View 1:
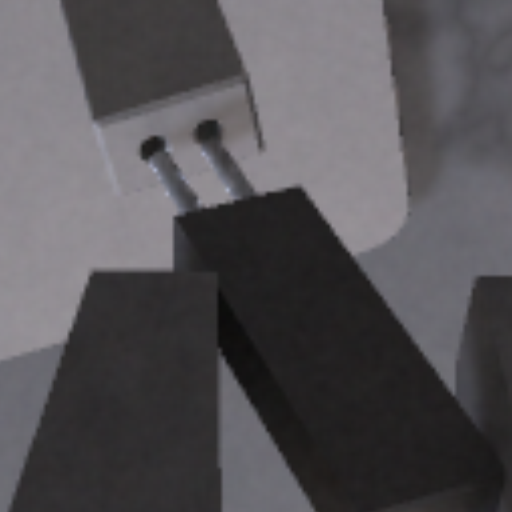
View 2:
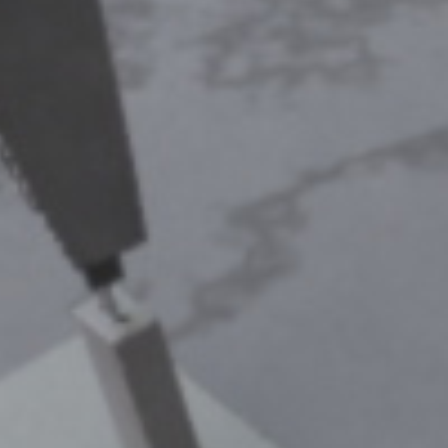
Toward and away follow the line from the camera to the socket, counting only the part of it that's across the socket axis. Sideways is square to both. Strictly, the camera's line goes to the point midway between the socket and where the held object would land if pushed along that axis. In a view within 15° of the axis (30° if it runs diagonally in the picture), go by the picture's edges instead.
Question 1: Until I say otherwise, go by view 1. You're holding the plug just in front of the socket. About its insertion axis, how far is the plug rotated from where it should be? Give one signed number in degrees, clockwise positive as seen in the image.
+13°
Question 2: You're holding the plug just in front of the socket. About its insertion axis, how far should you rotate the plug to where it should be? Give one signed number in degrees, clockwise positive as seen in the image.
-13°
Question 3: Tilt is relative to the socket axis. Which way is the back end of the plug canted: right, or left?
It's canted right.
